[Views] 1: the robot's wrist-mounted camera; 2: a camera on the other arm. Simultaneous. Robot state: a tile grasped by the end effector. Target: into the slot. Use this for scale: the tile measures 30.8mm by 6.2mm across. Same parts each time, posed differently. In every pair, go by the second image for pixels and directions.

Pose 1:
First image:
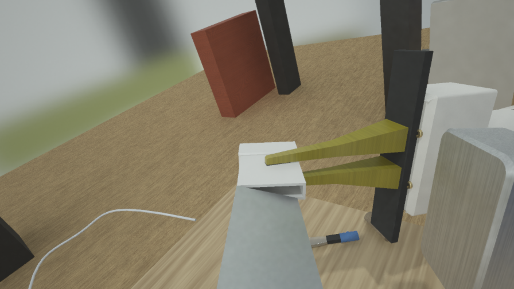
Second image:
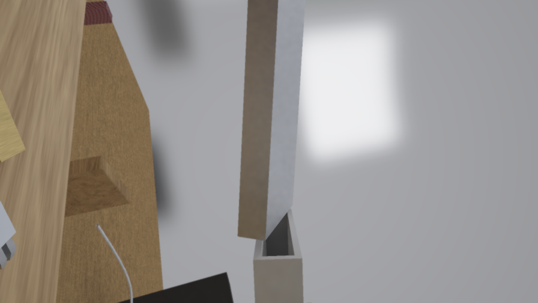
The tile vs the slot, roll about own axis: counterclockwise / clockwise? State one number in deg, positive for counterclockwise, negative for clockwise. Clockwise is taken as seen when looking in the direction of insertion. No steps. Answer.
-15
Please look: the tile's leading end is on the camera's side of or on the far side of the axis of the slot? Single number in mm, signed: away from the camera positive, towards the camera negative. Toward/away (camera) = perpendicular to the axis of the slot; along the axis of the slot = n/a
3
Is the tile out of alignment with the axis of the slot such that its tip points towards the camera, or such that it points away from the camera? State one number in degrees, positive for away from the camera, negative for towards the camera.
0
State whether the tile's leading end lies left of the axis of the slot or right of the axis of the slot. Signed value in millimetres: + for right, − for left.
-2
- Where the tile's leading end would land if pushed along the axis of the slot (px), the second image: (270, 224)
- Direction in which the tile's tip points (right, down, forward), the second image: [-0.05, 0.99, 0.10]

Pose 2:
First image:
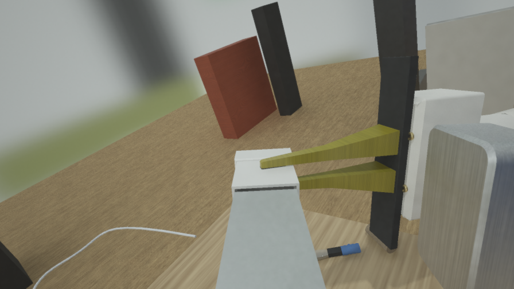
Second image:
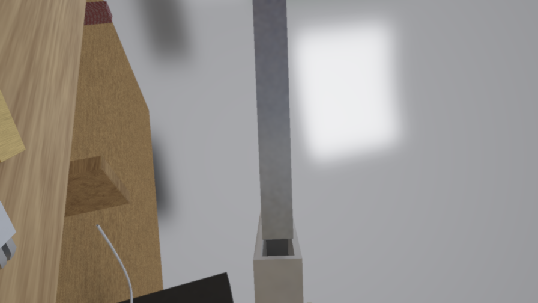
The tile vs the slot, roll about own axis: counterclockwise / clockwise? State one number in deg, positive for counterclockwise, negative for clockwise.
0
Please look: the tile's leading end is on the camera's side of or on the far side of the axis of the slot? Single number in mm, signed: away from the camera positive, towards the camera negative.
0
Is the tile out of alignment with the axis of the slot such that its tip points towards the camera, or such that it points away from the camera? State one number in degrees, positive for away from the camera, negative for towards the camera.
0
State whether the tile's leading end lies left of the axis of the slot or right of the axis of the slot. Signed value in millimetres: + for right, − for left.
0
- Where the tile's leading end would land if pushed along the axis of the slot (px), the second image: (277, 228)
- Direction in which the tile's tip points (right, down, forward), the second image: [0.04, 0.99, 0.10]
